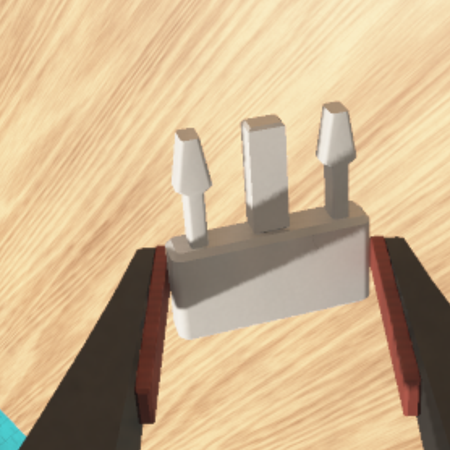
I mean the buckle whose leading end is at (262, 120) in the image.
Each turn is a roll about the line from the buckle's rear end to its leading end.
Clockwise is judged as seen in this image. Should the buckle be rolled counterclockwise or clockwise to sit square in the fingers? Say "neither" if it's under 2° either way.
Clockwise

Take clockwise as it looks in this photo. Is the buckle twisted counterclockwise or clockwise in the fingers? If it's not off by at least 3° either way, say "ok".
Counterclockwise

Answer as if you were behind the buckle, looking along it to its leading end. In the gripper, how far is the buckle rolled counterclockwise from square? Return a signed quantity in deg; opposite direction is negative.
-17

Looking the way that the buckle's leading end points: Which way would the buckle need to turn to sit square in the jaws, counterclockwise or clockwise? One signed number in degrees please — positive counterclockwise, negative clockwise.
17
